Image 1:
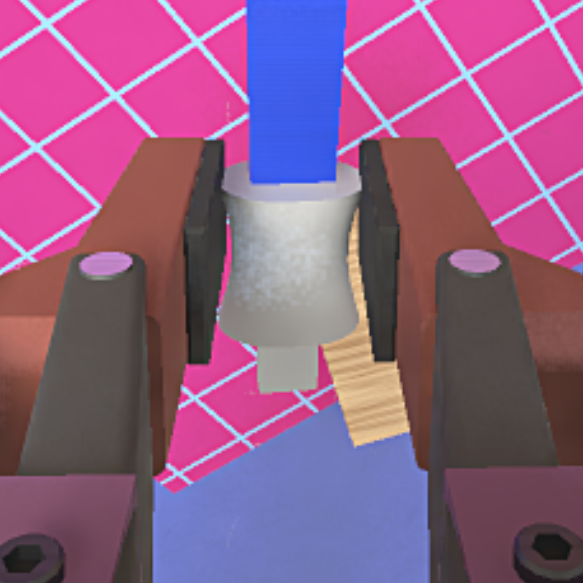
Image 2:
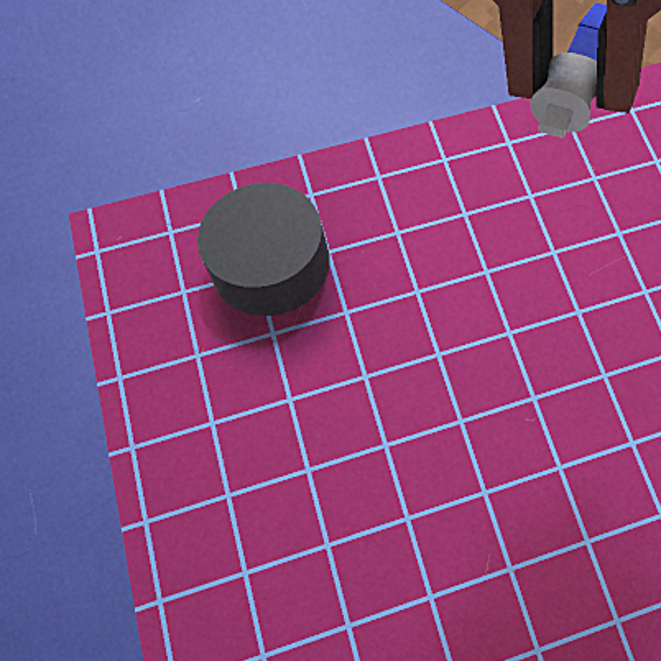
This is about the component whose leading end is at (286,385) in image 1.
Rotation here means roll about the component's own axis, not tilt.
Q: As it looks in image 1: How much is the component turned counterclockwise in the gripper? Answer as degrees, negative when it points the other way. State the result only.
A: 7

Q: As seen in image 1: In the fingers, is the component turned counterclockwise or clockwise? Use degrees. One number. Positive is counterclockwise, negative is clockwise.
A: 7
